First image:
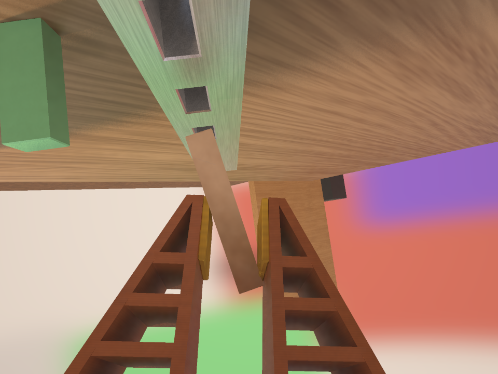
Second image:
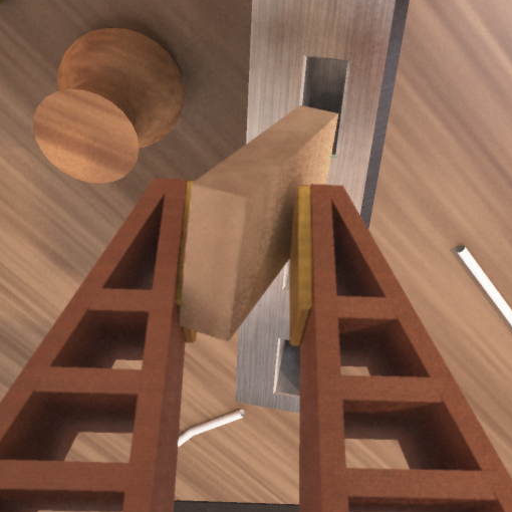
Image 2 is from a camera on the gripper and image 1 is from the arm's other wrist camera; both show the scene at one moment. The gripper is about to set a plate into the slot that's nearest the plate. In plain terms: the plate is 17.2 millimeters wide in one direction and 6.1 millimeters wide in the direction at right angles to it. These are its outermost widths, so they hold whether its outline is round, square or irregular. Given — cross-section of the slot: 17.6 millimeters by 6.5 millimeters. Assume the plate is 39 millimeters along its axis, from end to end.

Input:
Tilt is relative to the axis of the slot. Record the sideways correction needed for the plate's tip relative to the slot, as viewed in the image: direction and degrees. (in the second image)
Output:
Left, 12°
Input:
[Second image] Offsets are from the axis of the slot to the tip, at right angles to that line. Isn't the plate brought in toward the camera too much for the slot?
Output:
No
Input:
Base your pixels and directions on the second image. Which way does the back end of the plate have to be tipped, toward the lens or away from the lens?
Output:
Away from the lens
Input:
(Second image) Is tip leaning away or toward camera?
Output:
away
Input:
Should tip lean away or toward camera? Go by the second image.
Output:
toward
